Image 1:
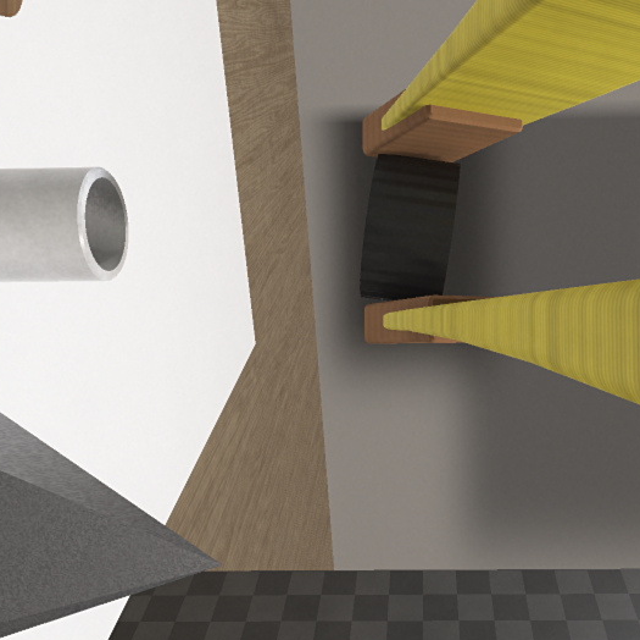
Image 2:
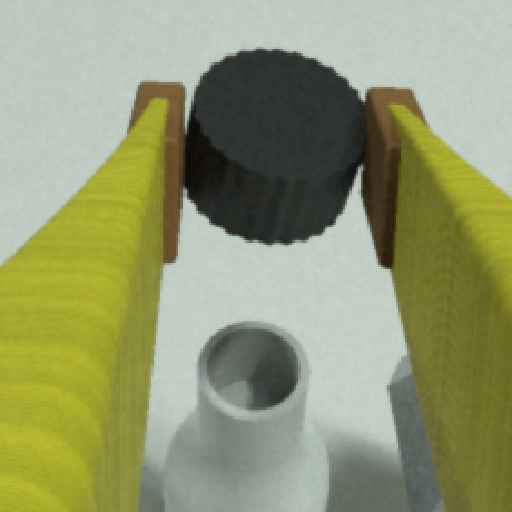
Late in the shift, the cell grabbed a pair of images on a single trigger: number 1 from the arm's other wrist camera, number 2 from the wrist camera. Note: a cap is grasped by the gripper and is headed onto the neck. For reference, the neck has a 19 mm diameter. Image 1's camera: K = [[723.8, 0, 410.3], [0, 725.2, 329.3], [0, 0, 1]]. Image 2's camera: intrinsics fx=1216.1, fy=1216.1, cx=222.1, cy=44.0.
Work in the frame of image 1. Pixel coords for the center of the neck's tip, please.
(106, 224)
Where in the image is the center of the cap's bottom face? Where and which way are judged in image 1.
(370, 225)
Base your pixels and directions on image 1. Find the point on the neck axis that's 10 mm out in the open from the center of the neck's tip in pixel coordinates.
(165, 223)
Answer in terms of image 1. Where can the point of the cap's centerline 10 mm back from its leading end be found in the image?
(427, 233)
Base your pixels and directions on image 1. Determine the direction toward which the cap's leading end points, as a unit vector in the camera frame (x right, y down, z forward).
[-0.99, -0.14, 0.00]
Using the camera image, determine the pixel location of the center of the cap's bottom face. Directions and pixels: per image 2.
(264, 176)
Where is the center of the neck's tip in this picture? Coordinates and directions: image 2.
(253, 368)
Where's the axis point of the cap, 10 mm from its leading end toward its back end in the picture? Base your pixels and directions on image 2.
(277, 129)
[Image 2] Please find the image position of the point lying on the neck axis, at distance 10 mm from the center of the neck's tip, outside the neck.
(255, 335)
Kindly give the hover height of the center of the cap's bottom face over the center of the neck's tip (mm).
44 mm
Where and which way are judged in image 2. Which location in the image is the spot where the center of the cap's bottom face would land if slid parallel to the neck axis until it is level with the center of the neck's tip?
(253, 342)
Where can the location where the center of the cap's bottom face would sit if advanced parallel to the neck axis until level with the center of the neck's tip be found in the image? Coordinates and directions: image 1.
(119, 229)
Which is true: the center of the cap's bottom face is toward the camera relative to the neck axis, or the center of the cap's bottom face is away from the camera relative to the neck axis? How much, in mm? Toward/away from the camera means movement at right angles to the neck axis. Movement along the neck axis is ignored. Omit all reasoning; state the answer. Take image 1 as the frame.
Away, 5 mm
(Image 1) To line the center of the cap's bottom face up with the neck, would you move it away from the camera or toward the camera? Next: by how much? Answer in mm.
Toward, 5 mm
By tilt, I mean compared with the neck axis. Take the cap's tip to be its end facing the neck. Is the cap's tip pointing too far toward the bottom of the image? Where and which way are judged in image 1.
No
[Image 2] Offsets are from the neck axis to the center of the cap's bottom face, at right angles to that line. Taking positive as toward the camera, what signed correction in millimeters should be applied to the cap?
+5 mm
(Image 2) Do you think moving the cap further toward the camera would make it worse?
No
